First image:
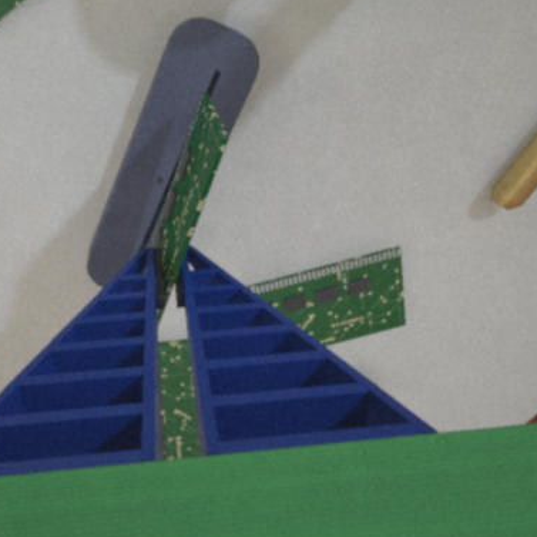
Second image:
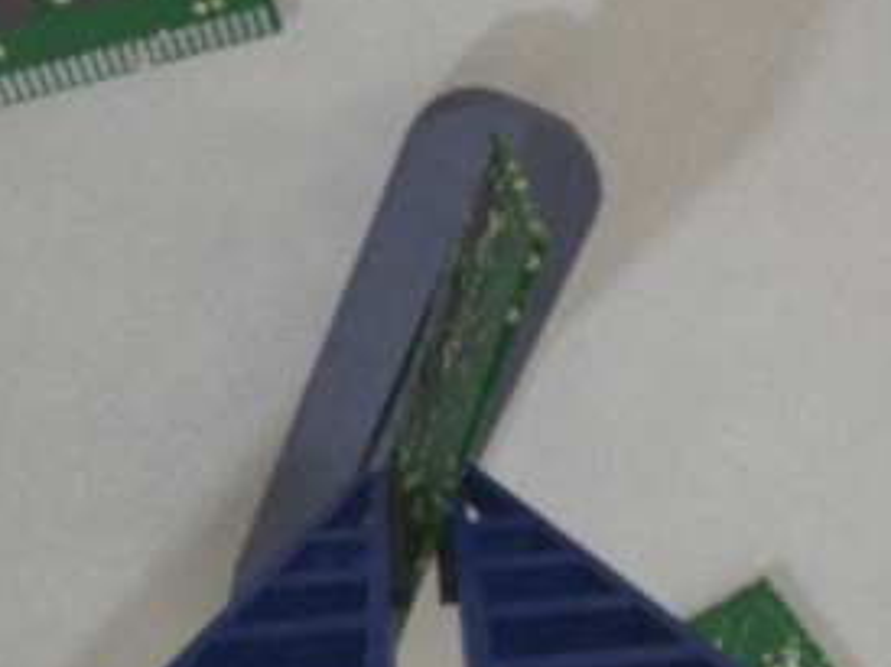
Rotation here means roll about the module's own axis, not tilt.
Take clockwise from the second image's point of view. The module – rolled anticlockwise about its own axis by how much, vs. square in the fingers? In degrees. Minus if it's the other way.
-21
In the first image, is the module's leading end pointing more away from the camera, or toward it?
away
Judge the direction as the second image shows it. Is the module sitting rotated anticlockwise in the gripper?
no
